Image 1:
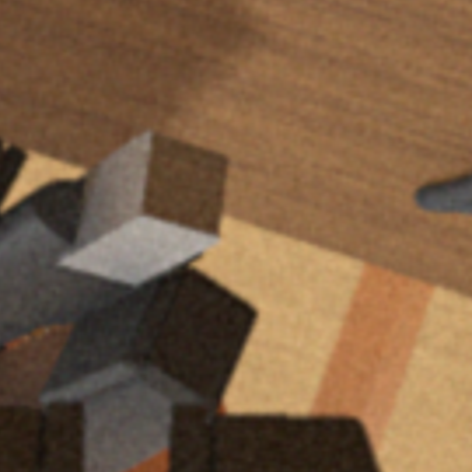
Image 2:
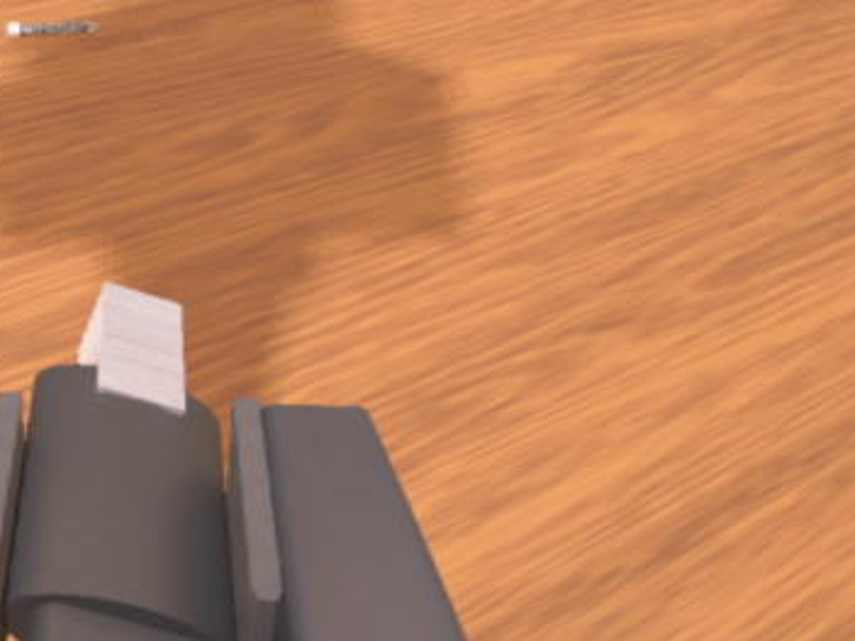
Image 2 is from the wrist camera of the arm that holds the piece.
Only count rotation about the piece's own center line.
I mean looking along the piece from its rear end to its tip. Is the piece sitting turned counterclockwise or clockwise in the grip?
Clockwise
